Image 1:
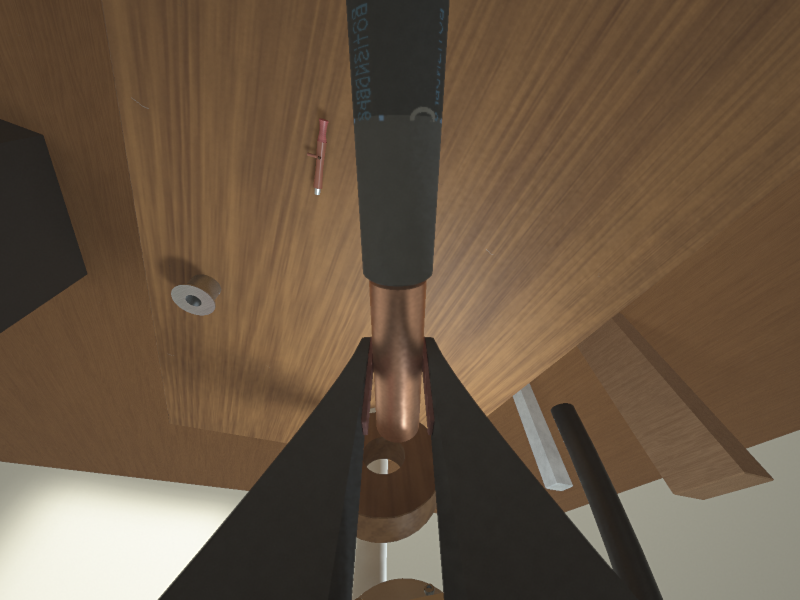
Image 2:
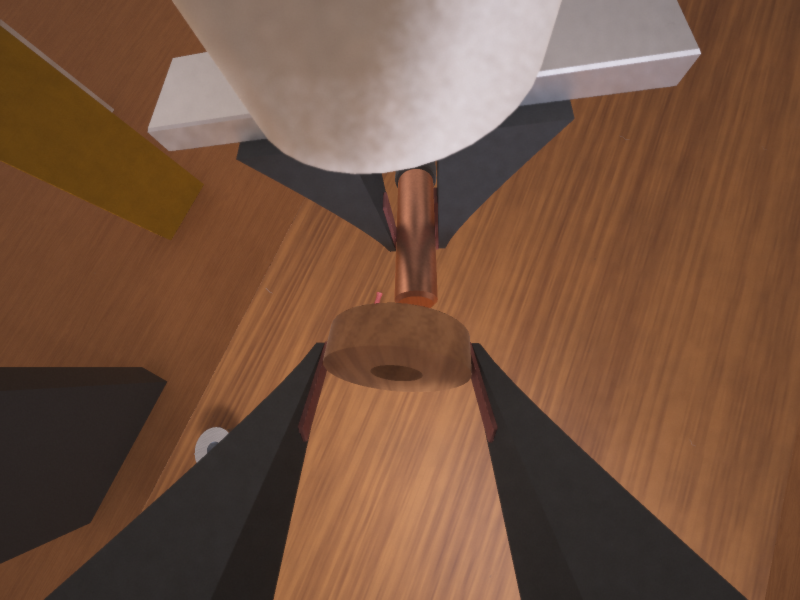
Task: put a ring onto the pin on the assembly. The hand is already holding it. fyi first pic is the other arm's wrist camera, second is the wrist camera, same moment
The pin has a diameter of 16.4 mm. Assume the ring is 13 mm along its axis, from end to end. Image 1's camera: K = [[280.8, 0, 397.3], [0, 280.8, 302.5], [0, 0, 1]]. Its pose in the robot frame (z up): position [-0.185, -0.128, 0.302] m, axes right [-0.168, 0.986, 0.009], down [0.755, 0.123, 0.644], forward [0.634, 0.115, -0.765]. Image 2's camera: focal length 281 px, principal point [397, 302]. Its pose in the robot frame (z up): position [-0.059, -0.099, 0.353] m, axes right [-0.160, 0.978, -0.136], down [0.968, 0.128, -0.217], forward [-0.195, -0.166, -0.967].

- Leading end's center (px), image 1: [383, 454]
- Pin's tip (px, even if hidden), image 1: [397, 425]
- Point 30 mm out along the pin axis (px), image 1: [397, 472]
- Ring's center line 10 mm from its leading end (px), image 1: [383, 471]
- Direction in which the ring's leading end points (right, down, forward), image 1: [0.04, -0.93, -0.37]
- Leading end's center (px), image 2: [399, 337]
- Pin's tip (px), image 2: [416, 304]
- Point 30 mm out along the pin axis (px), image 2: [416, 386]
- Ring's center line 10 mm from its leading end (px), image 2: [397, 364]
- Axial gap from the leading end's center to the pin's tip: 13.8 mm
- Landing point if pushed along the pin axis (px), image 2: [400, 301]
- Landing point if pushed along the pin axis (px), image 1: [383, 431]
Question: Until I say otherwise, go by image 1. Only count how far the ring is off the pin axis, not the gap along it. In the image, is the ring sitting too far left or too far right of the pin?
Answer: Left
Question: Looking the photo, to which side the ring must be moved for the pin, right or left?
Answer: Right
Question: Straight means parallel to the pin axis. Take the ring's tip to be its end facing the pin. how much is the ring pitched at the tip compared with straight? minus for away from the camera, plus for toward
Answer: -6°
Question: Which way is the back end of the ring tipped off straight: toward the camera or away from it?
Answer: The back end is tipped toward the camera.
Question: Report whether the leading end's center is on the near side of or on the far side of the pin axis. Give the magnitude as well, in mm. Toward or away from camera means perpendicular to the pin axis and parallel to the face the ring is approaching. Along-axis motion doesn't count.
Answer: Near side, 2.3 mm
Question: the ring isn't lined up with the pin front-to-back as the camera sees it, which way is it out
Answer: forward, toward the camera
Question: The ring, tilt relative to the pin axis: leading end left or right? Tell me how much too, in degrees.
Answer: Right, 3°
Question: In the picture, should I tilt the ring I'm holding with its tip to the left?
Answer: Yes
